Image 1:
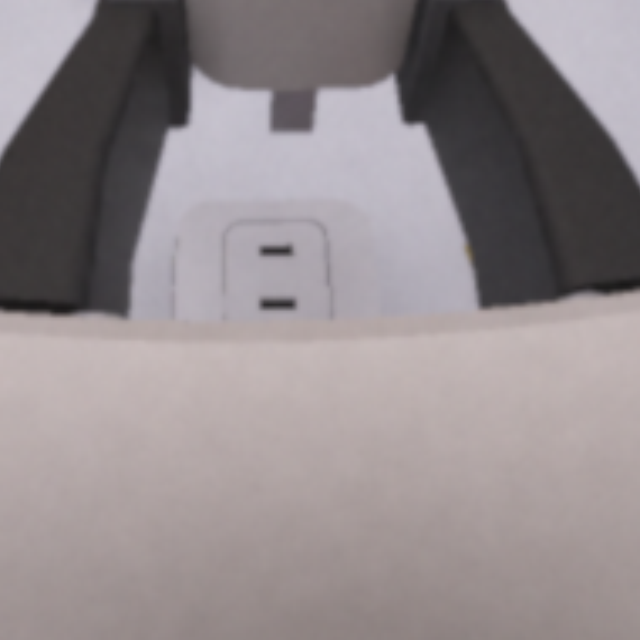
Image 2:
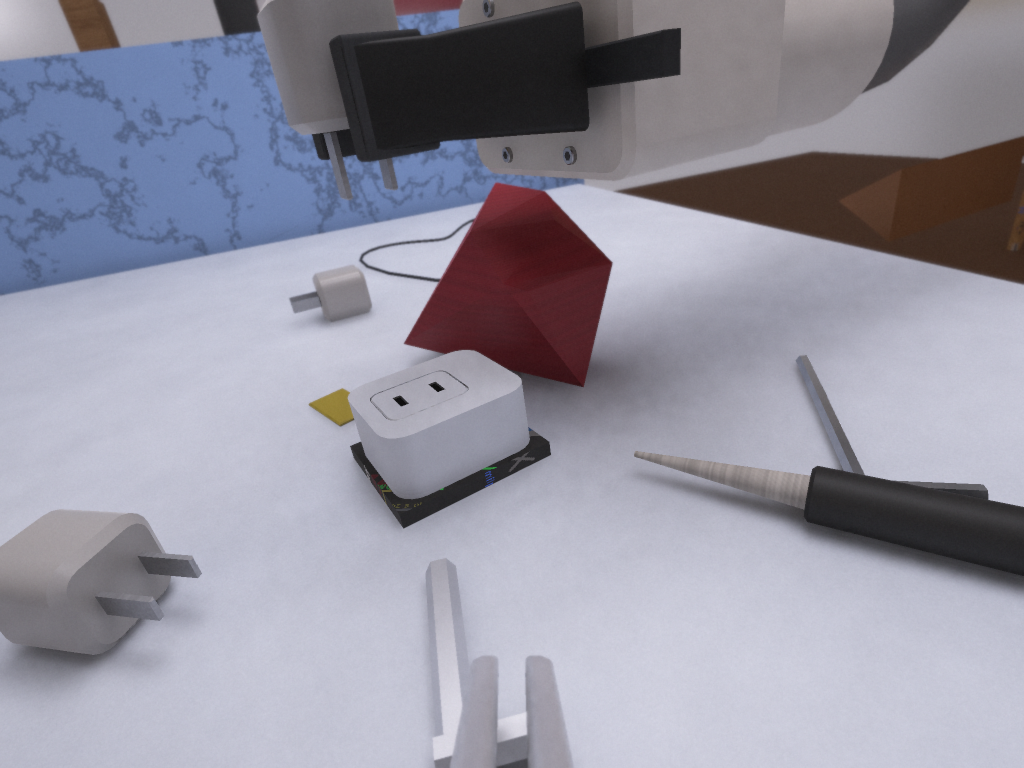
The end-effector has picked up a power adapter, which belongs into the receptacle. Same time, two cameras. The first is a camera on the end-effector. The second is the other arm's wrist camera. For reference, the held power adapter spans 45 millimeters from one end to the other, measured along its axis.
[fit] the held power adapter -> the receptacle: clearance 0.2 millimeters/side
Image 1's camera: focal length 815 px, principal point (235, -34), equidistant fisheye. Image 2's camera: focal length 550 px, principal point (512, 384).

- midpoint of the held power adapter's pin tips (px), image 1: (289, 96)
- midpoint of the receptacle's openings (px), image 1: (277, 276)
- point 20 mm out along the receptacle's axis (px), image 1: (280, 232)
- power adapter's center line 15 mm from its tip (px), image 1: (293, 28)
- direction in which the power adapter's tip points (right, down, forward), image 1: [0.01, 0.74, 0.68]
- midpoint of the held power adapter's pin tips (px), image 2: (369, 194)
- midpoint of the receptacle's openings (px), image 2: (418, 393)
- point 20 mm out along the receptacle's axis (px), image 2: (405, 336)
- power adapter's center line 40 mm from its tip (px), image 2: (326, 17)
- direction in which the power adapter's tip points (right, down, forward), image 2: [0.13, 0.88, 0.46]
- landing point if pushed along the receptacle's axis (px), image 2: (418, 393)
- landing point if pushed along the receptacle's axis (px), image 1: (277, 276)
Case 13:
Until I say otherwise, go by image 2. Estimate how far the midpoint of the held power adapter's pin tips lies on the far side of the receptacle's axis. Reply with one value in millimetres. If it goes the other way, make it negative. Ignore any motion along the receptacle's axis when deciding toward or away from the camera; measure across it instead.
0.0
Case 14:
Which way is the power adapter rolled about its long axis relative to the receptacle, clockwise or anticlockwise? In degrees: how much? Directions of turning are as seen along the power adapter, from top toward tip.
0°
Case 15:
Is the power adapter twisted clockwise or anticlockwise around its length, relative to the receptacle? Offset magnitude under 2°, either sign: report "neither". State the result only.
neither
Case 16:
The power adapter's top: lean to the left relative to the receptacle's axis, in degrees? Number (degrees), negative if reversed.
0
